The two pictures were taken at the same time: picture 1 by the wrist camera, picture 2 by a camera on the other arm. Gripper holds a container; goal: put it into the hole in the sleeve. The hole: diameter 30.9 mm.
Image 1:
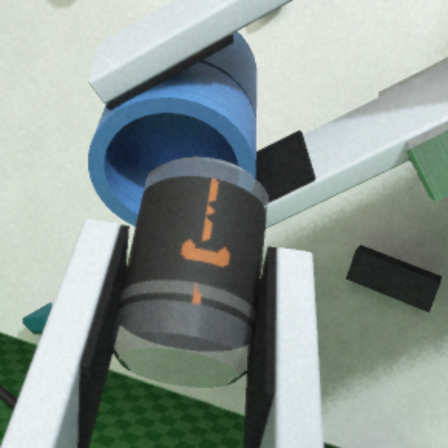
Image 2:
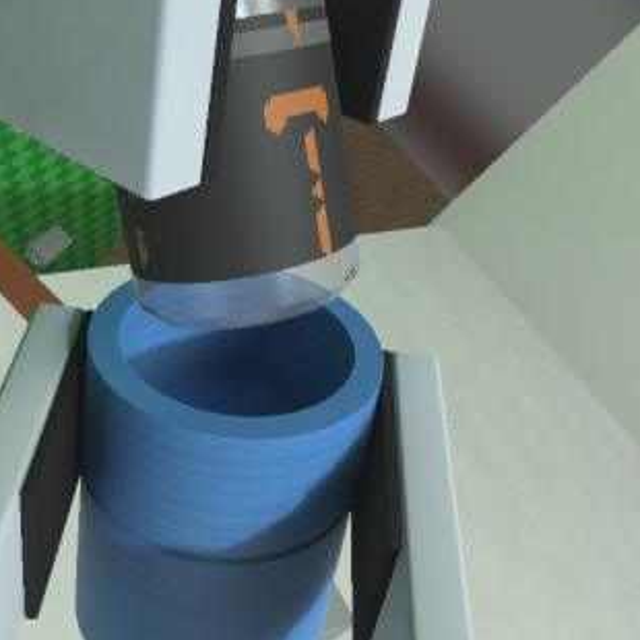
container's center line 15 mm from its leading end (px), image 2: (230, 165)
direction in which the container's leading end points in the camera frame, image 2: [0.15, 0.96, 0.21]
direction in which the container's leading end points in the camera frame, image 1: [0.13, -0.82, 0.55]
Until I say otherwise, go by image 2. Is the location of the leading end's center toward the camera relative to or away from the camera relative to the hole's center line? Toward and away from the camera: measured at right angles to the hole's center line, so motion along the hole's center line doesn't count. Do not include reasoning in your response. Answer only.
toward
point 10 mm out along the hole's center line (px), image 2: (247, 273)
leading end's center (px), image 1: (207, 186)
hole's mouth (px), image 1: (171, 171)
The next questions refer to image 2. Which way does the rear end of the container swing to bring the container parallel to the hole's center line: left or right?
right
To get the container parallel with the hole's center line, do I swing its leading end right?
no
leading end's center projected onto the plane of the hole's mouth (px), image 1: (211, 149)
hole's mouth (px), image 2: (238, 338)
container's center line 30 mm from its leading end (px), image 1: (185, 326)
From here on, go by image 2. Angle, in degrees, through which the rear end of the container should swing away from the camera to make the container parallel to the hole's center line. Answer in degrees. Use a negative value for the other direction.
-15.6
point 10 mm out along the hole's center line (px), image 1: (166, 197)
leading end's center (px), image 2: (252, 296)
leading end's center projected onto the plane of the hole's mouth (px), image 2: (238, 393)
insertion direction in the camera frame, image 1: [0.05, -0.55, 0.83]
